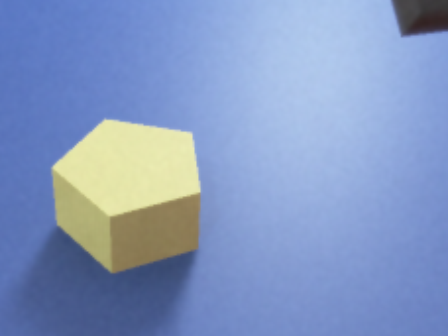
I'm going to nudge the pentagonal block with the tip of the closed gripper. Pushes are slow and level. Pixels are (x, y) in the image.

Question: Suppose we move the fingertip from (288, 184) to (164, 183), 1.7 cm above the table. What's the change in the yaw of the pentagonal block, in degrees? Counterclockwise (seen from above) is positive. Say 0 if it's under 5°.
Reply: 0
